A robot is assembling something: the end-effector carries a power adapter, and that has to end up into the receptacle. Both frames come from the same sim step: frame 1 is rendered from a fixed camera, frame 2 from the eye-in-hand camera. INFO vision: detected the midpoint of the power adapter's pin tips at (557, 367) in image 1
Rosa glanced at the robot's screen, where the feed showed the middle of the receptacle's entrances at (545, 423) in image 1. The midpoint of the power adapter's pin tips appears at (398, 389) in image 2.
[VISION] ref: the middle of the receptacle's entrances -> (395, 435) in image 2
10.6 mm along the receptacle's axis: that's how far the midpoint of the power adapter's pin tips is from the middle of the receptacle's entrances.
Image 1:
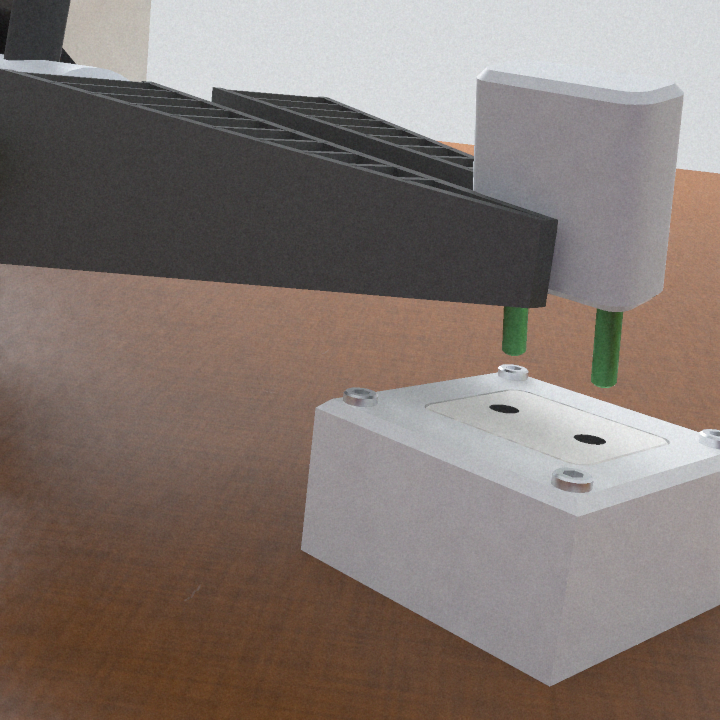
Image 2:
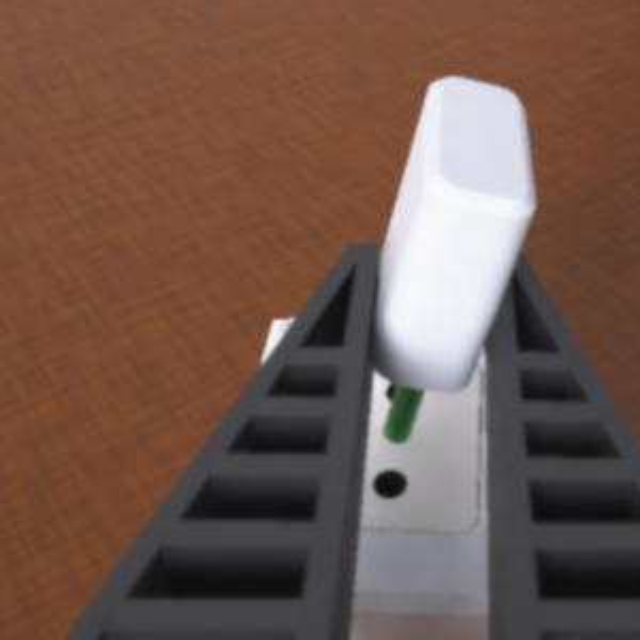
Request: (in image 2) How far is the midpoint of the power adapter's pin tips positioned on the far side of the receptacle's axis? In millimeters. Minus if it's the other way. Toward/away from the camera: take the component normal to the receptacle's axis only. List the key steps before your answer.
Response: Image 2: bottom at (398, 389), receptacle at (395, 435)
Image 1: bottom at (557, 367), receptacle at (545, 423)
Let g be the gap along the axis, d the offset away from image 2's camera, and s the offset to the right in image 2
s ≈ 0.4 mm
In image 2 it looks 7.3 mm out along the axis: 0.63 g + 0.78 d = 7.3
In image 1 it looks 10.0 mm out along the axis: 0.96 g - 0.14 d - 0.24 s = 10.0
Solving: g = 10.6 mm, d = 0.8 mm
So: 0.8
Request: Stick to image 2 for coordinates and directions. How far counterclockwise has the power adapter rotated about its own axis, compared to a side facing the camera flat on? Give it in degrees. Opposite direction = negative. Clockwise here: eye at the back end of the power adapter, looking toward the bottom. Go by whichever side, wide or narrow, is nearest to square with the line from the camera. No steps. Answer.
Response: 10
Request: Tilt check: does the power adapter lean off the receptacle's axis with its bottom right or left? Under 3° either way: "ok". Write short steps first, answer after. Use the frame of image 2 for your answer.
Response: Bottom at (398, 389)
50 mm back along its center line: (480, 136)
If it were straight, that would be at (402, 135)
The difference has a component of 78.9 px right
At about 7.3 px/mm, that's 78.9 / 7.3 = 10.8 mm
Its back end leans asin(10.8 / 50) = 12° that way, so its bottom points left
So: Left
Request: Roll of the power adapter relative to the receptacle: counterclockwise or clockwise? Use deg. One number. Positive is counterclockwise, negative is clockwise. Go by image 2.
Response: 2
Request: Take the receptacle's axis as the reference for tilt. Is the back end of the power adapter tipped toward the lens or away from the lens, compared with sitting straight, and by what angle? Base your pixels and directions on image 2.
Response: Away from the lens, 2°
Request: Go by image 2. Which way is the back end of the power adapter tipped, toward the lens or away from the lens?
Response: Away from the lens
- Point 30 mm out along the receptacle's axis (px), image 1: (571, 257)
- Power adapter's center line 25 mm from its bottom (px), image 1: (566, 230)
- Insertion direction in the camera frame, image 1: [-0.11, 0.96, 0.24]
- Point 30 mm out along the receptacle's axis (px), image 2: (397, 305)
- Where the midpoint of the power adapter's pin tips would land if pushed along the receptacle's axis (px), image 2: (398, 432)
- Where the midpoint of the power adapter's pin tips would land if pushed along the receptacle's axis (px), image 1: (548, 425)
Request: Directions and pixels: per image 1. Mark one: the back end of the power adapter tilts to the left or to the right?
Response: left
